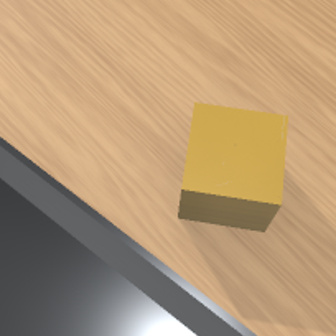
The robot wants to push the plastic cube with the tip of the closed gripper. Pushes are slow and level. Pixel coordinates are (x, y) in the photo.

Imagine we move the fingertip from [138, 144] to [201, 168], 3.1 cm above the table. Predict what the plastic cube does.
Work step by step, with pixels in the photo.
In the photo, it goes mostly right.
The center of mass is at [230, 169]. Projected to the push's height, it's at [234, 158].
The push's line passes below the center of mass.
Pushing right, below the center of mass, turns it counterclockwise.
Answer: It slides, and turns counterclockwise by about 15° (seen from above).
